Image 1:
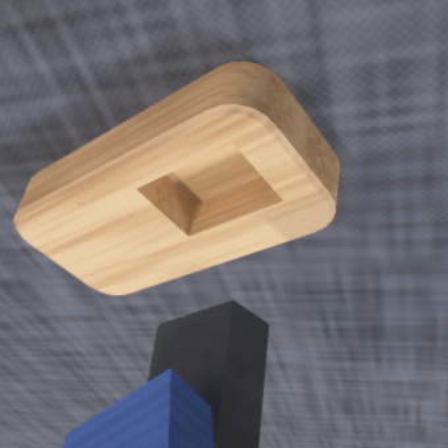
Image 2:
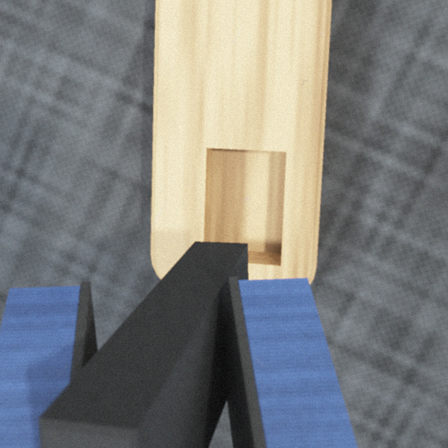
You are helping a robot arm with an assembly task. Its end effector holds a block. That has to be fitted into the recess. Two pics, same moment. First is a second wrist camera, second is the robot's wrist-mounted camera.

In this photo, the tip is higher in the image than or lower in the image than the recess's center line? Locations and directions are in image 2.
Lower

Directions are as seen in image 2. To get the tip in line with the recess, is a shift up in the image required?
Yes

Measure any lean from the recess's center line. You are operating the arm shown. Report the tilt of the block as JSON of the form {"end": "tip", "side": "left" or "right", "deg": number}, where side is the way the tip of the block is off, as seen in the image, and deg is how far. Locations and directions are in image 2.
{"end": "tip", "side": "right", "deg": 4.2}

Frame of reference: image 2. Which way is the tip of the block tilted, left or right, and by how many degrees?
Right, 4.2 degrees

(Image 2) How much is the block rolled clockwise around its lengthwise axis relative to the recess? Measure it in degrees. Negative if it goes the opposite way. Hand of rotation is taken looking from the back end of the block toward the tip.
-3.4

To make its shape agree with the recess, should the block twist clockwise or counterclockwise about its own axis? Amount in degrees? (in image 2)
Clockwise, 3.4°
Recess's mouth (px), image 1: (208, 194)
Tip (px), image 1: (212, 321)
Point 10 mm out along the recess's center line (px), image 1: (199, 234)
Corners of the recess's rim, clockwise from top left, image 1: (135, 189), (232, 142), (283, 200), (188, 236)
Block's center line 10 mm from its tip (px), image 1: (204, 378)
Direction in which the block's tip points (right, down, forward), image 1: [0.12, -0.88, 0.46]
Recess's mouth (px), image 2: (243, 206)
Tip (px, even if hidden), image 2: (223, 289)
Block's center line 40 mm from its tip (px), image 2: (153, 408)
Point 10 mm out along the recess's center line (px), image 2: (239, 217)
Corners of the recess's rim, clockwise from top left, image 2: (206, 147), (286, 151), (281, 266), (202, 259)
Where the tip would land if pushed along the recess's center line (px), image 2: (240, 241)
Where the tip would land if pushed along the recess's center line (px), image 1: (240, 183)

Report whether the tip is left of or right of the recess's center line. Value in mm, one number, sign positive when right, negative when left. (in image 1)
5.5

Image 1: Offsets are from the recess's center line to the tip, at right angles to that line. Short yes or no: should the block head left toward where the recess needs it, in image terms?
Yes

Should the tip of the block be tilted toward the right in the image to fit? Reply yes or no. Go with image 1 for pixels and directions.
yes
